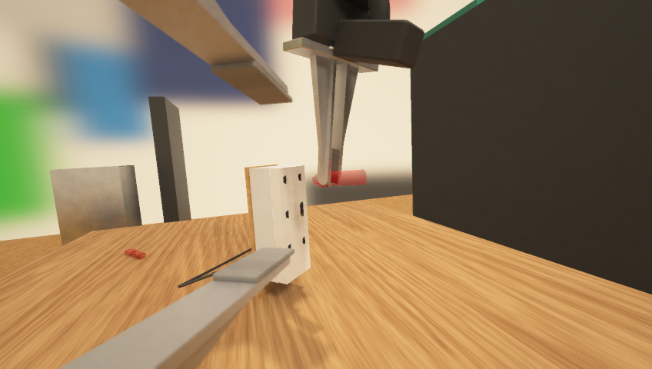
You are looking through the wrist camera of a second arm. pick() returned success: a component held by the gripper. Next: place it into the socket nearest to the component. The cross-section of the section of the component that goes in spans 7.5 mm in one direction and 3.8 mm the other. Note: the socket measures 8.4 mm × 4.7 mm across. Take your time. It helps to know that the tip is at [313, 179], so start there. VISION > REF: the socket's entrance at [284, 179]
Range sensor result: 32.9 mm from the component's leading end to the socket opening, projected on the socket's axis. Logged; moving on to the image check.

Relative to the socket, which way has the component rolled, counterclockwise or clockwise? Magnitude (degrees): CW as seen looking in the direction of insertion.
Can't tell exactly from this view: probably between 30 deg clockwise and 19 deg counterclockwise. I'd look again from closer, or from another side.
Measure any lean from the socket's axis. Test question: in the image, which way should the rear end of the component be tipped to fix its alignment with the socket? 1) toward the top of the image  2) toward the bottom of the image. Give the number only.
2
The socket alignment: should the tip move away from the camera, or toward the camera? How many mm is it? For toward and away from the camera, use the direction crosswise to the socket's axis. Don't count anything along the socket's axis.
1 mm toward
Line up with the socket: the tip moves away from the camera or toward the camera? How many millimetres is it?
1 mm toward
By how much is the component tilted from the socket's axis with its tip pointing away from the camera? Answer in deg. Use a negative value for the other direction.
14
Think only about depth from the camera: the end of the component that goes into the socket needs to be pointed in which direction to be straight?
Toward the camera
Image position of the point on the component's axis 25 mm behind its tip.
[333, 178]
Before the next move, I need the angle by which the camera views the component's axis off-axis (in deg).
44
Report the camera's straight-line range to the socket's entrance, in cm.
26.7 cm
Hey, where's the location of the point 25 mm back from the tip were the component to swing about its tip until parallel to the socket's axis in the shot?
[337, 179]
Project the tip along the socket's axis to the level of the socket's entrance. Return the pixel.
[285, 179]
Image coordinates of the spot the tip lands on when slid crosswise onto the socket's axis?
[313, 179]
